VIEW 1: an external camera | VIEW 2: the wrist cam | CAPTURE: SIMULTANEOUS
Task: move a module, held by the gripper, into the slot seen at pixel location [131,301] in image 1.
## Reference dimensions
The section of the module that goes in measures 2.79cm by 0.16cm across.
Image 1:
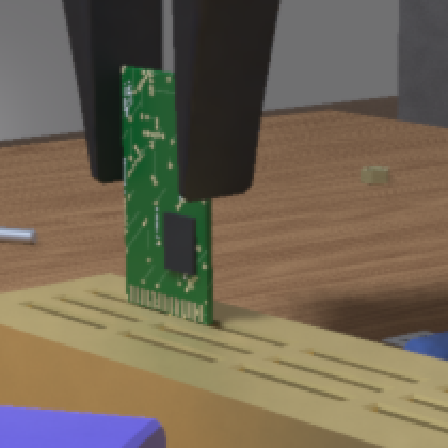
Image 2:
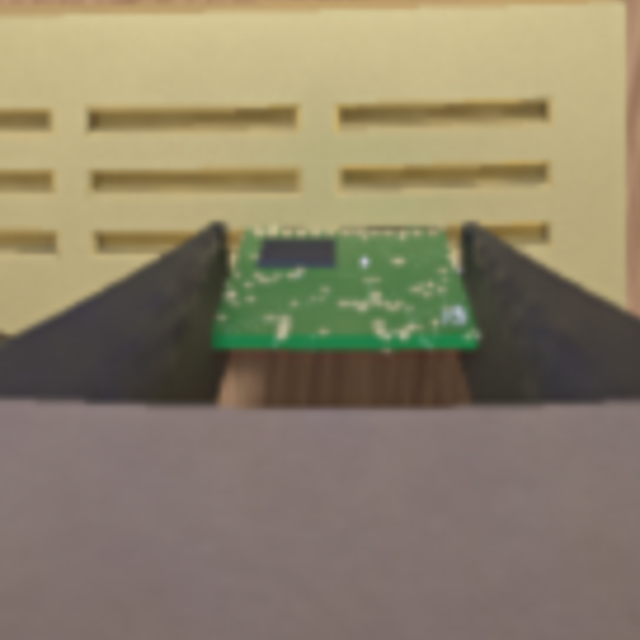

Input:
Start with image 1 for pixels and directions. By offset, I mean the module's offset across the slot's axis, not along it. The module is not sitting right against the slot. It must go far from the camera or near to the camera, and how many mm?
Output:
Far from the camera, by 11.9 mm.
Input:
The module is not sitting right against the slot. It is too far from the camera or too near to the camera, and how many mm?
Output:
Too near to the camera, by 11.9 mm.
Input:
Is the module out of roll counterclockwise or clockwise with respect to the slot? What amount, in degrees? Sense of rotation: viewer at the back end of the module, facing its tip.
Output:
1° clockwise
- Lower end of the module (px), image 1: (168, 312)
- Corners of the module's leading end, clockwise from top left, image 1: (126, 302), (132, 300), (213, 324), (207, 325)
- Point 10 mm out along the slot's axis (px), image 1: (130, 256)
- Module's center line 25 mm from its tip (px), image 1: (166, 195)
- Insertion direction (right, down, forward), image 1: [0.04, 0.97, 0.24]
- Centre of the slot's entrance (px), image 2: (445, 239)
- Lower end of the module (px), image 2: (344, 234)
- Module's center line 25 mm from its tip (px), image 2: (344, 280)
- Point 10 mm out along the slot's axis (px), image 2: (451, 256)
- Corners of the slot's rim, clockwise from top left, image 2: (341, 232), (548, 225), (548, 246), (342, 253)
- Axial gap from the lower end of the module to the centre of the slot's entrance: 0.2 mm
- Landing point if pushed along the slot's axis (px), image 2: (344, 234)
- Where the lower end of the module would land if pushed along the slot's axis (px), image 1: (168, 313)
